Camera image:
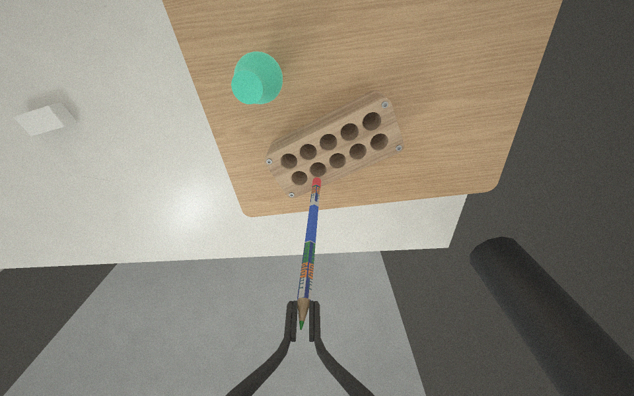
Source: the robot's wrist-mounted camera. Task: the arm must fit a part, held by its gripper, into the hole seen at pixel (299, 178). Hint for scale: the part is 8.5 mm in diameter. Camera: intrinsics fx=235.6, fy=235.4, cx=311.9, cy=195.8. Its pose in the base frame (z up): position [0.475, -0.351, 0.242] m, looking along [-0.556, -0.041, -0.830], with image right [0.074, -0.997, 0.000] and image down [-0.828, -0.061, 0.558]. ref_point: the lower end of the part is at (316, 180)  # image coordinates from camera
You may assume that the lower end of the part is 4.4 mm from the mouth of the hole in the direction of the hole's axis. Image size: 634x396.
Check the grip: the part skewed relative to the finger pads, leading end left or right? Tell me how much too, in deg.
Right, 4°
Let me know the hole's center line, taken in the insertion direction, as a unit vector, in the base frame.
[0.00, 0.00, -1.00]
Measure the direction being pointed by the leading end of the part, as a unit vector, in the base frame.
[0.01, -0.07, -1.00]
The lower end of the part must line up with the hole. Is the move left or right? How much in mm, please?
Left, 17.3 mm
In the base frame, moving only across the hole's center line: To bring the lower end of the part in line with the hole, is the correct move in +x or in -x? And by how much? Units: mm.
-x, 1.4 mm
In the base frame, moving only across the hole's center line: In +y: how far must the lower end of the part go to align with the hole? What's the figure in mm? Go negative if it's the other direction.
17.2
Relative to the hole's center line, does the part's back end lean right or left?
Left
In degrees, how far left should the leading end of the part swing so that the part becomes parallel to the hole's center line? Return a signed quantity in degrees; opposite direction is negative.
4
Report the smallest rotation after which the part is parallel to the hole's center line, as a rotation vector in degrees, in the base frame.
[4, 0, 0]
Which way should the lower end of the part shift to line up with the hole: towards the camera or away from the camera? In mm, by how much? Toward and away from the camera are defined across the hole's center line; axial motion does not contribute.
Away, 0.7 mm
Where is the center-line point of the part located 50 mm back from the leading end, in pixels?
(313, 211)
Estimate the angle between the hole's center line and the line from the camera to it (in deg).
30°
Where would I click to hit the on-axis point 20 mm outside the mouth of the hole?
(298, 189)
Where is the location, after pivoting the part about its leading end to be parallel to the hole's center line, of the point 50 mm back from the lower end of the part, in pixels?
(317, 211)
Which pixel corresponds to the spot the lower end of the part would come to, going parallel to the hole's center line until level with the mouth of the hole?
(316, 178)
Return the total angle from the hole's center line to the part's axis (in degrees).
4°
